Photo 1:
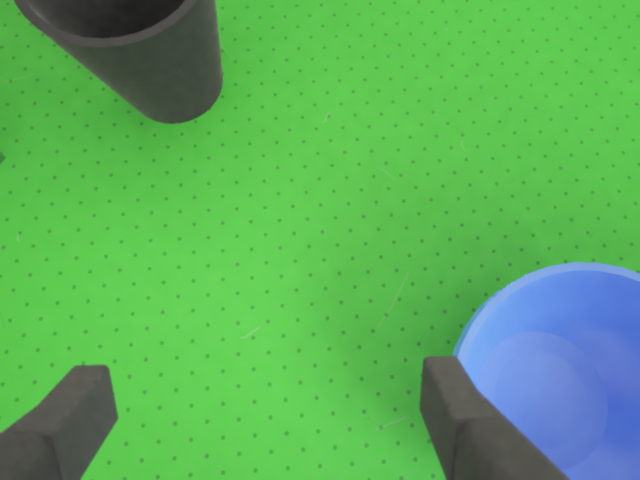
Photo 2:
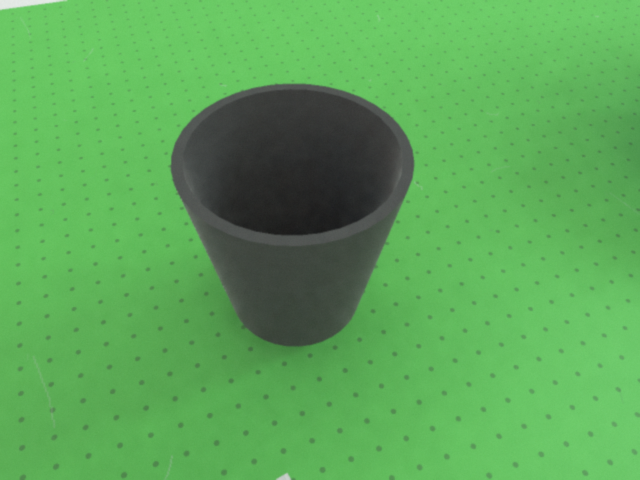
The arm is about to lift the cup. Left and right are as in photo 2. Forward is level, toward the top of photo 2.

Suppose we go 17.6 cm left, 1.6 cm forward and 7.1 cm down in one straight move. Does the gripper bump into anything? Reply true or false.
true
